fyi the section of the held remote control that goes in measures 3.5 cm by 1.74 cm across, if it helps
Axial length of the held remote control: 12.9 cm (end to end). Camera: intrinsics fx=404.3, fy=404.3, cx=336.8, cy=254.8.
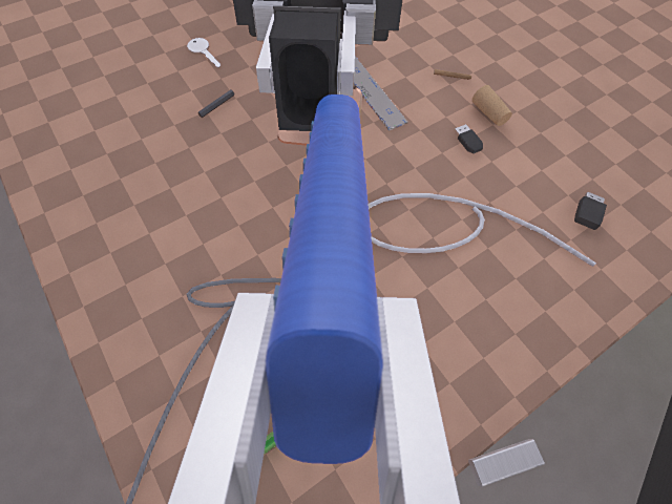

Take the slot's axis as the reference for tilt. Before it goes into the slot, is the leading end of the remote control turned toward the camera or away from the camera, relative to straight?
away

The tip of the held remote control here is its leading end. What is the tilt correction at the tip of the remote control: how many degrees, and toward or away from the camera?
17° toward the camera

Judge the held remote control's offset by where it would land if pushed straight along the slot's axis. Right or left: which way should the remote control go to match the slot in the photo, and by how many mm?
Left, 16.7 mm

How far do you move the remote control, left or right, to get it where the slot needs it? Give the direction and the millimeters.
16.7 mm left
